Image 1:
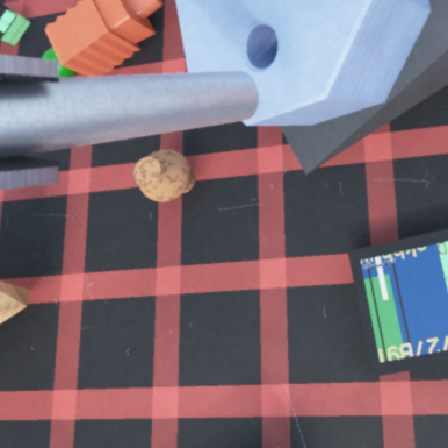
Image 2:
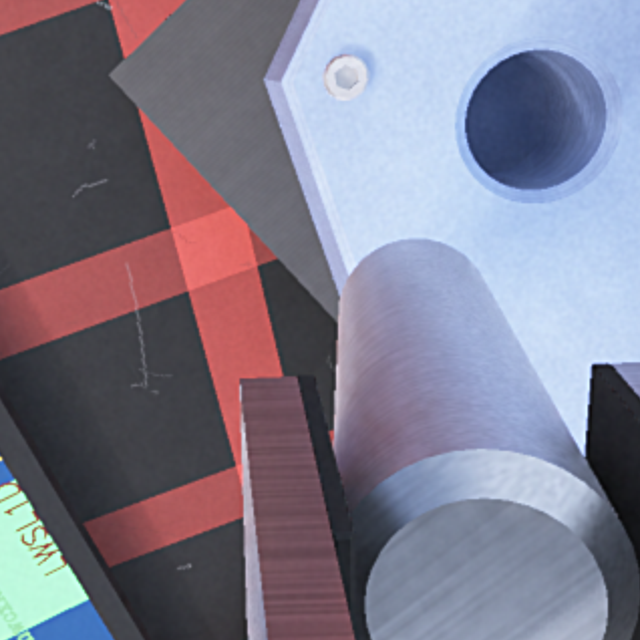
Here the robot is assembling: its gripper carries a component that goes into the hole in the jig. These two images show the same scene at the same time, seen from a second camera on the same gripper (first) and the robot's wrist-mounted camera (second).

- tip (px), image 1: (245,95)
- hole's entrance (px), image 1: (258,46)
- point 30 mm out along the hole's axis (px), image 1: (192,34)
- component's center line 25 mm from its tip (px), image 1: (179,101)
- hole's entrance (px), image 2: (538,121)
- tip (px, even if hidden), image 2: (413,308)
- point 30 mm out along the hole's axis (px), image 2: (617,133)
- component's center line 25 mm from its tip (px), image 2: (426,363)
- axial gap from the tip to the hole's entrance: 2.26 cm
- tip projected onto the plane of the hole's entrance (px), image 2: (383,275)
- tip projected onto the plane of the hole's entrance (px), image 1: (292,98)

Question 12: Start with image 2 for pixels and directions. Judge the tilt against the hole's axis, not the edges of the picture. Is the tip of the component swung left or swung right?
It's swung right.

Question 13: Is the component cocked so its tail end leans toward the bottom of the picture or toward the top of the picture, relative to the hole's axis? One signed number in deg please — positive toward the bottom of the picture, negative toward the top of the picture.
1

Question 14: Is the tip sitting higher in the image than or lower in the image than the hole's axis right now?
lower
